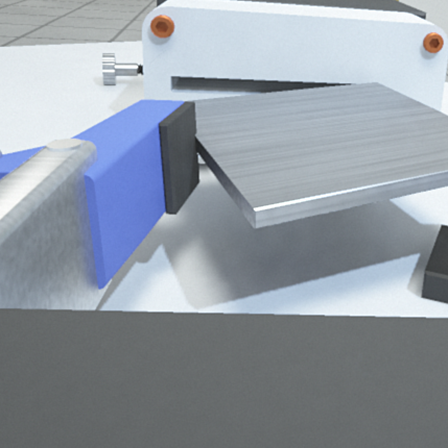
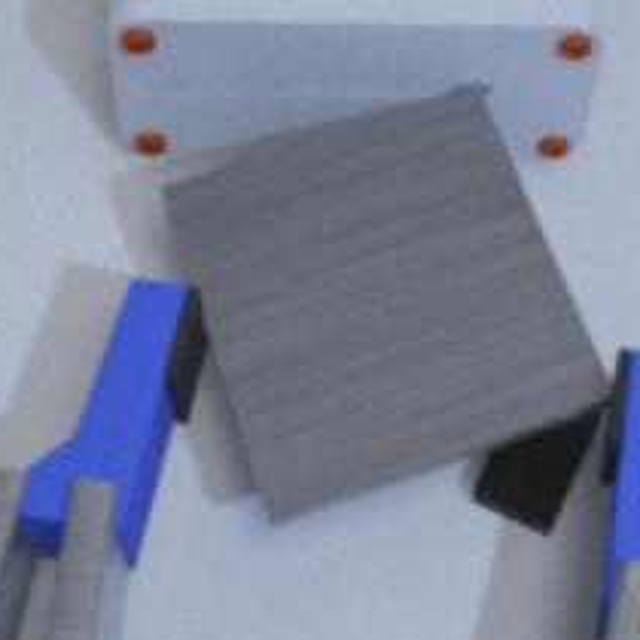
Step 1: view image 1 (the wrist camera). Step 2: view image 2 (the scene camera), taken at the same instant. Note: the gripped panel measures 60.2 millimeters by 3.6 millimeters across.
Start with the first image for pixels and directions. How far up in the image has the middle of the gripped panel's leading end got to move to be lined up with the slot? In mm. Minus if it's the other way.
-0.2
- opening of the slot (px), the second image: (323, 90)
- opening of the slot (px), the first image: (280, 88)
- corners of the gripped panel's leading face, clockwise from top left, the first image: (168, 102), (376, 81), (376, 93), (169, 116)
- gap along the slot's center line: 10.9 mm
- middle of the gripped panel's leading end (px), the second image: (322, 140)
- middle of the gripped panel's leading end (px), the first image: (282, 97)

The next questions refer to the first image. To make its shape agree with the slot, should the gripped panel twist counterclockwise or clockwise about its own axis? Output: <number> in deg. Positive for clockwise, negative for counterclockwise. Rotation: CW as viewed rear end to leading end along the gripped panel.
3
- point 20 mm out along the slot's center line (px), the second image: (322, 184)
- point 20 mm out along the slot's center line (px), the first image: (284, 106)
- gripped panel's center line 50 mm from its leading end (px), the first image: (372, 159)
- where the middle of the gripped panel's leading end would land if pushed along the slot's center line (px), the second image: (323, 89)
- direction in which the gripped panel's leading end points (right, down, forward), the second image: [-0.37, -0.78, 0.51]

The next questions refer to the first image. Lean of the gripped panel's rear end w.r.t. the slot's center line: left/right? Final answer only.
right

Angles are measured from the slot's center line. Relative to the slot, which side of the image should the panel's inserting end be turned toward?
Right

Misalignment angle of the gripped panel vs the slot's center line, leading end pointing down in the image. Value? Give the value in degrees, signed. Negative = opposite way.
-2

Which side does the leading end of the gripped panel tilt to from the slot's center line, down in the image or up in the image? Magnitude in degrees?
up, 2°
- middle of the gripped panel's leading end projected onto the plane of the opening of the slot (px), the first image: (280, 88)

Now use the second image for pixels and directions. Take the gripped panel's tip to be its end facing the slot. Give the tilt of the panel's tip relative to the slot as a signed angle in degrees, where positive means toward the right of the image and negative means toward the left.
-19°

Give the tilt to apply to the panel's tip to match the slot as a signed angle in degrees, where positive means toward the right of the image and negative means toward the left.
+19°
